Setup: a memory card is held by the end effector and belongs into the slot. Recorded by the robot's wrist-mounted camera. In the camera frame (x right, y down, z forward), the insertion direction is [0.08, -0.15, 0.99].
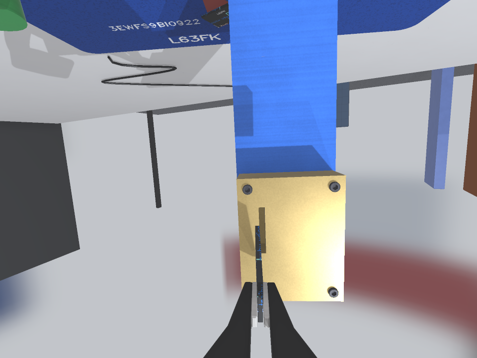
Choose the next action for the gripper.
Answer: Swing the memory card's rear end 19 deg nearer to the camera, pivoting on its leading end. Shift the memory card 2.7 mm to the right and 4.7 mm nearer to the camera. Then slide it straight in.

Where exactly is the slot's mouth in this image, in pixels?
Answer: (262, 230)

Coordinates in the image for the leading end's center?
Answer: (257, 244)

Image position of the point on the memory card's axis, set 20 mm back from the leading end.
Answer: (259, 277)

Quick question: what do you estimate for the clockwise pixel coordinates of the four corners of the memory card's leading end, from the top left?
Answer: (255, 225), (259, 225), (259, 261), (255, 261)

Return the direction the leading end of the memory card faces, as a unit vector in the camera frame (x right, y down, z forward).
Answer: [0.04, -0.46, 0.89]

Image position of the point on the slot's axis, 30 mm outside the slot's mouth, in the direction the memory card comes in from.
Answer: (263, 257)

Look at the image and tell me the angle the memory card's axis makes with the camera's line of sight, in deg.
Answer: 43

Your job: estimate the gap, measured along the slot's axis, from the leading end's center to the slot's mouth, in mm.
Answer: 6.5

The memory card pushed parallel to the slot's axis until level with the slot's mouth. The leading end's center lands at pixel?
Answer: (257, 239)

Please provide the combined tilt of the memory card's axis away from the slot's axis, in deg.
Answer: 19
